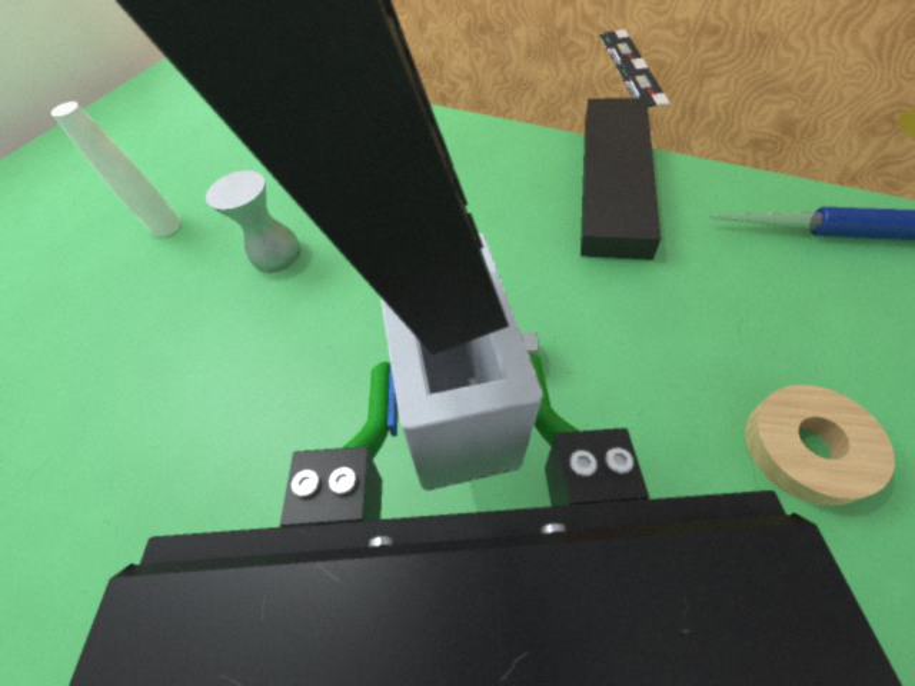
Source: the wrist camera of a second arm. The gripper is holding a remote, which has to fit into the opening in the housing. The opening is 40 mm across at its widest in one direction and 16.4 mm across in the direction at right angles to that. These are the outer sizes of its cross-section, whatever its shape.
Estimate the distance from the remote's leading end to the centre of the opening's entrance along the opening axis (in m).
0.0177 m
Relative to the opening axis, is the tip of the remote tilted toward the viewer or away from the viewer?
away
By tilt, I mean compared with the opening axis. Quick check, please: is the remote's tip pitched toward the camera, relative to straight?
No
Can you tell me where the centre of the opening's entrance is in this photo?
[448, 314]
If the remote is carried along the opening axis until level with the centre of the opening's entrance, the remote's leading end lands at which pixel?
[449, 314]
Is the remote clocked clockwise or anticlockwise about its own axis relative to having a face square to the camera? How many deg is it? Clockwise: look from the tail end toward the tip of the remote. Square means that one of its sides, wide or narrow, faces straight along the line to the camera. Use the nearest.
clockwise, 9°
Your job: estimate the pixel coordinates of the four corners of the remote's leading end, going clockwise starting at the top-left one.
[394, 208], [456, 182], [509, 326], [432, 355]
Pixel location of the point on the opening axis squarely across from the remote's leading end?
[445, 261]
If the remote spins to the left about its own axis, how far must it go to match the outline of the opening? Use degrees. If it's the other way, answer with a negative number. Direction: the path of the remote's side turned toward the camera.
1
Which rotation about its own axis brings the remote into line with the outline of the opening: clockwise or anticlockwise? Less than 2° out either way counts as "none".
none
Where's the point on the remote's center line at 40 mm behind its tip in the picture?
[351, 87]
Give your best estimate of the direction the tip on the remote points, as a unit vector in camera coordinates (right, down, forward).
[0.26, 0.38, 0.89]
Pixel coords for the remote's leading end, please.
[445, 261]
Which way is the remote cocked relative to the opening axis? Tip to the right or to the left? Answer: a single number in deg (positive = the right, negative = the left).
15
